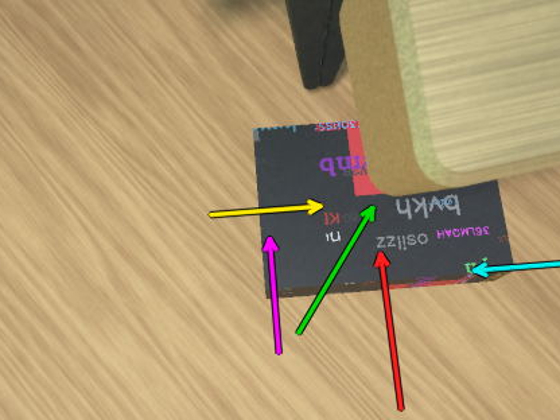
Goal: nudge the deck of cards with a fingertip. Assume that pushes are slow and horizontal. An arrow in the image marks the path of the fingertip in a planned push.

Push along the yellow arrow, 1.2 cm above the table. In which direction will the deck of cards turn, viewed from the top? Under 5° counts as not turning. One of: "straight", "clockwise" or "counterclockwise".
straight
